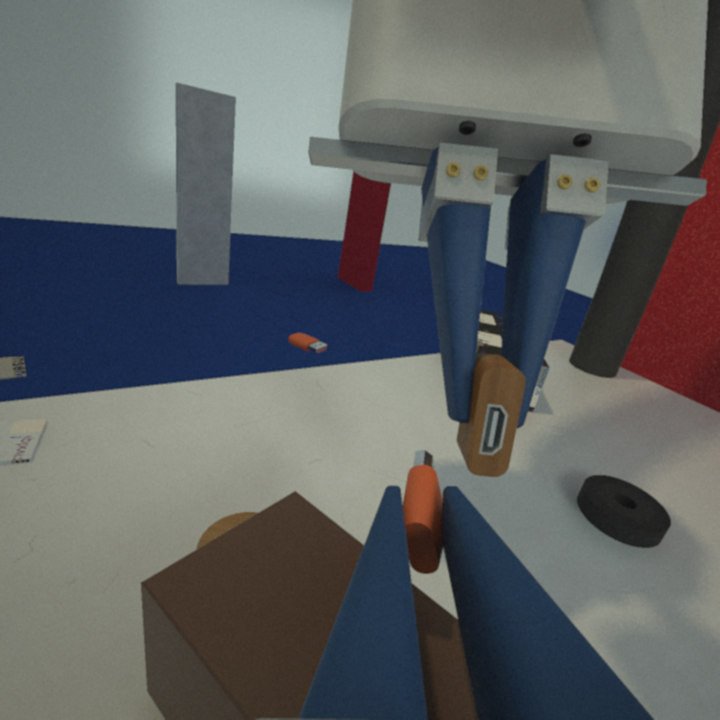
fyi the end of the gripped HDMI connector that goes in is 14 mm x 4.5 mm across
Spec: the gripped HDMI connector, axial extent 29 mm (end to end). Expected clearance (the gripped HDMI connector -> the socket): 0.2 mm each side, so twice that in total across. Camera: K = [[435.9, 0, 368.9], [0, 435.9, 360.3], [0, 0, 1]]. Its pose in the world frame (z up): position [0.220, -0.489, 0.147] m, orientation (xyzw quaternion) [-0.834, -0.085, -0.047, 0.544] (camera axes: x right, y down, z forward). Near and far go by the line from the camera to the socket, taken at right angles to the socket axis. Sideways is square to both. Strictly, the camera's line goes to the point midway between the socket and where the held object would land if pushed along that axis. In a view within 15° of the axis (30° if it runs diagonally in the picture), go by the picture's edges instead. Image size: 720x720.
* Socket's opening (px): (494, 430)
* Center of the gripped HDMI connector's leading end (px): (428, 470)
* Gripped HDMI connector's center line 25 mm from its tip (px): (422, 534)
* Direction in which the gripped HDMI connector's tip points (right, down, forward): [0.18, -0.37, 0.91]
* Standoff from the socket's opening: 0.0067 m
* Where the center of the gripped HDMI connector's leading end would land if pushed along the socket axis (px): (425, 459)
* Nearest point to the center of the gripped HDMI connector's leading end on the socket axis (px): (500, 440)
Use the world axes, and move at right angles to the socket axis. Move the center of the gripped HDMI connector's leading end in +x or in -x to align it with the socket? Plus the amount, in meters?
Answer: +x, 0.0176 m
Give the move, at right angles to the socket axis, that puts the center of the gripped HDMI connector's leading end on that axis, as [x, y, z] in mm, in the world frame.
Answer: [17.6, 3.0, 12.6]
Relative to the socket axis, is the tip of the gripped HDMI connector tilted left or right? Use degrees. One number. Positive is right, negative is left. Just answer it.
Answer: 12
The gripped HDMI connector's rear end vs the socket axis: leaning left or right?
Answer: Left
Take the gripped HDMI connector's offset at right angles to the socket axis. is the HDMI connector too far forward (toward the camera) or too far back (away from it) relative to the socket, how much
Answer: too far back, 0.7 mm
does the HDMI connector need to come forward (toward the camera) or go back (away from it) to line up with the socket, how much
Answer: forward, 0.7 mm
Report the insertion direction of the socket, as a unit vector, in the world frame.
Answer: [-0.05, 0.98, -0.17]
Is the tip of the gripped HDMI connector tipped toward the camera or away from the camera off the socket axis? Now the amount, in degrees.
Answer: Toward, 3 deg
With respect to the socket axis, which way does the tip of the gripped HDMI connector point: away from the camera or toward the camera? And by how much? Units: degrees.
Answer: Toward, 3 deg
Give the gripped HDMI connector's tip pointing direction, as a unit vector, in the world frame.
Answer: [0.09, 1.00, 0.00]
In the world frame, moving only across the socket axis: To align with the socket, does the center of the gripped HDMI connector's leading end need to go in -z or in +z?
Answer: +z
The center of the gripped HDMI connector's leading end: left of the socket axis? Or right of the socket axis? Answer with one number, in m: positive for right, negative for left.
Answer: -0.0219
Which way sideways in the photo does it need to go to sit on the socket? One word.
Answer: right
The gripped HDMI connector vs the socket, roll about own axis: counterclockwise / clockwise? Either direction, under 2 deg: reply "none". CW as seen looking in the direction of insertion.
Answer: Counterclockwise
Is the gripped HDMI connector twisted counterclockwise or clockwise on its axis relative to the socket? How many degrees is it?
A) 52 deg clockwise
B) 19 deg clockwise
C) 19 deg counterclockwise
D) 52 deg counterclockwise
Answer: C
